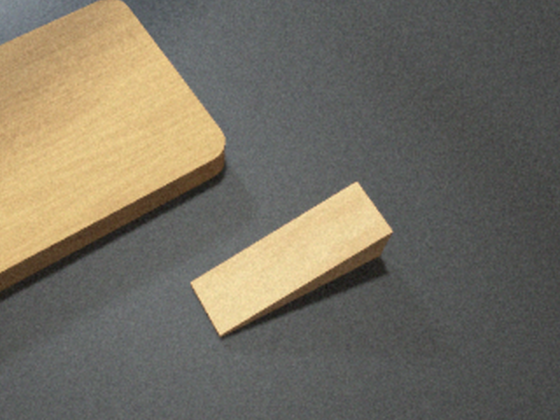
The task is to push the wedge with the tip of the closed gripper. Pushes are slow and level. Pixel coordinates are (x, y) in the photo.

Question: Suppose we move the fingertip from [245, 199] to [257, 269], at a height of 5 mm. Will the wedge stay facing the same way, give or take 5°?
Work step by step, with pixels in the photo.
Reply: In the photo, it goes mostly down.
The center of mass is at [308, 252].
The push's line passes left of the center of mass.
Pushing down, left of the center of mass, turns it counterclockwise.
Answer: No.
